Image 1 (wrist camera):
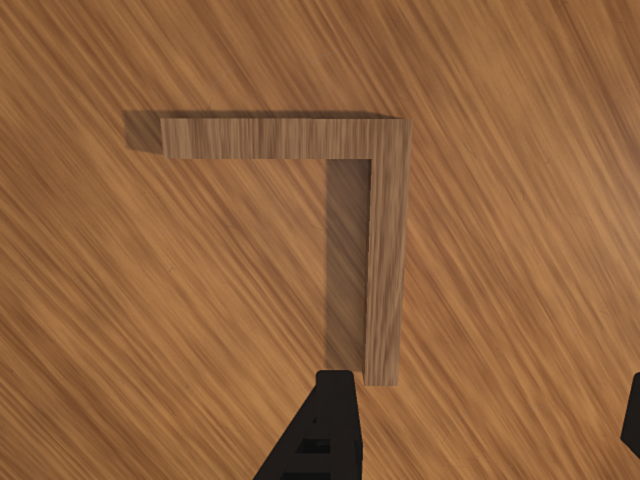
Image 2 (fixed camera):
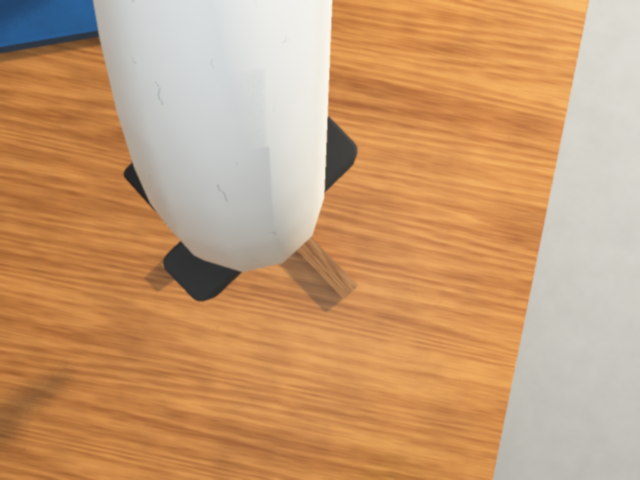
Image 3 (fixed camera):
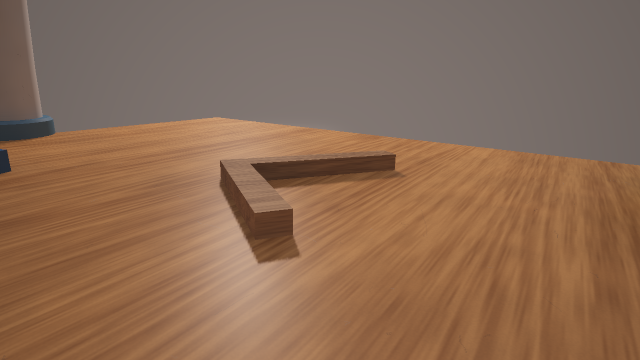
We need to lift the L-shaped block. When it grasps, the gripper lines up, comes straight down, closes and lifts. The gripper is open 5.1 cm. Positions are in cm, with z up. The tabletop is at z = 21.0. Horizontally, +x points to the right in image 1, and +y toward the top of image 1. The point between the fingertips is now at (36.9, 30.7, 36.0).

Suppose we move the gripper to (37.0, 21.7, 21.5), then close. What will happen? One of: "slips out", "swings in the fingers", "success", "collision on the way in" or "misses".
success

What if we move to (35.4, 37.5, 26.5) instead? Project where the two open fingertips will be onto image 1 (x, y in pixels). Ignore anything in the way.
(295, 73) and (437, 74)

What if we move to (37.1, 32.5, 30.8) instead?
(347, 238) and (523, 239)

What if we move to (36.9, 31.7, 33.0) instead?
(344, 291) and (551, 292)
